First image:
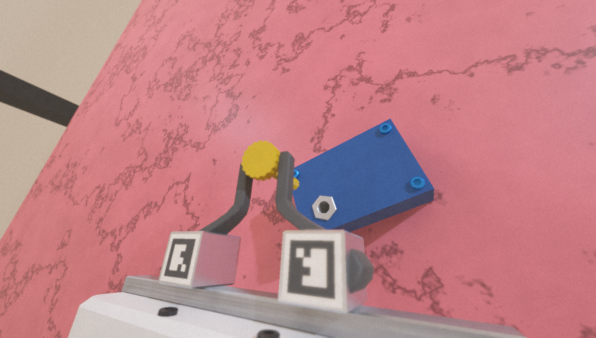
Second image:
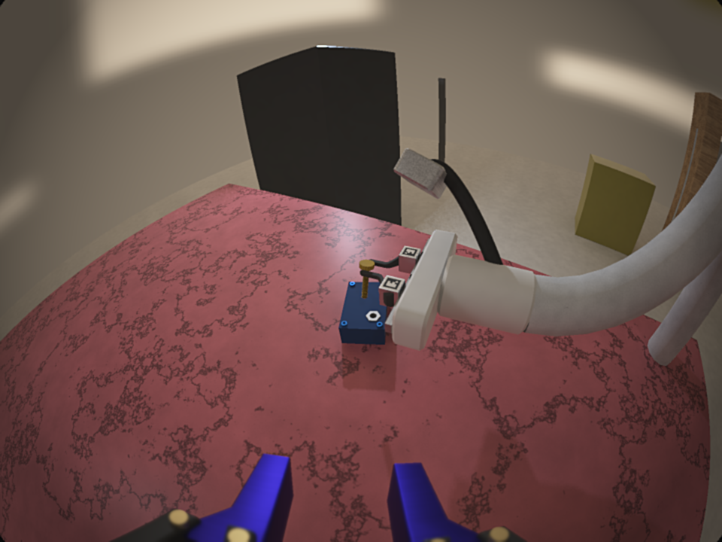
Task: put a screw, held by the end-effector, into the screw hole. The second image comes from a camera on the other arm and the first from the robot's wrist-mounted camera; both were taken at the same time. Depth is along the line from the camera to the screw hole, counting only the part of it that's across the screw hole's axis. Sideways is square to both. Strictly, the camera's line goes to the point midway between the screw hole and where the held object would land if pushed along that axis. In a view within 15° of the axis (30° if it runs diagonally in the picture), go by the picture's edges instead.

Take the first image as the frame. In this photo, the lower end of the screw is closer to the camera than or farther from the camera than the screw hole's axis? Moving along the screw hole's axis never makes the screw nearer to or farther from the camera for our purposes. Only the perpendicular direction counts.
Farther
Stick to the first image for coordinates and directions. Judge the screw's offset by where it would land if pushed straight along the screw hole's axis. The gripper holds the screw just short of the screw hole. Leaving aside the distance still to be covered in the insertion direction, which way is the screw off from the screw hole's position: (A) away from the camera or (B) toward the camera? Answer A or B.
A
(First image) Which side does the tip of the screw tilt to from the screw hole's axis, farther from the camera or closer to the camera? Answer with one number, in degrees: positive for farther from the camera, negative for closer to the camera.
11
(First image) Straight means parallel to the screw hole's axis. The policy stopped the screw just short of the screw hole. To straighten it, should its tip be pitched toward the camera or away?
Its tip should be pitched toward the camera.
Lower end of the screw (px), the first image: [294, 184]
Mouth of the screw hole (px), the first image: [323, 207]
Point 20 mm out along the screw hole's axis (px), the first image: [309, 199]
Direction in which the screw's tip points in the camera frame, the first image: [0.31, 0.32, 0.90]
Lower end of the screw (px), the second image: [364, 297]
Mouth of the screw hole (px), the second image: [373, 315]
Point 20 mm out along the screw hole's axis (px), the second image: [372, 302]
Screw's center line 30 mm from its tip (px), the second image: [366, 271]
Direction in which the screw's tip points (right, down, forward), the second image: [-0.05, 0.86, 0.50]
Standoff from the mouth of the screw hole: 29.1 mm
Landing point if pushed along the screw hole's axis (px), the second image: [366, 316]
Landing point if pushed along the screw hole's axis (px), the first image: [316, 197]
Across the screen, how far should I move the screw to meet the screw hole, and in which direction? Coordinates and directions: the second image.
7.4 mm to the right
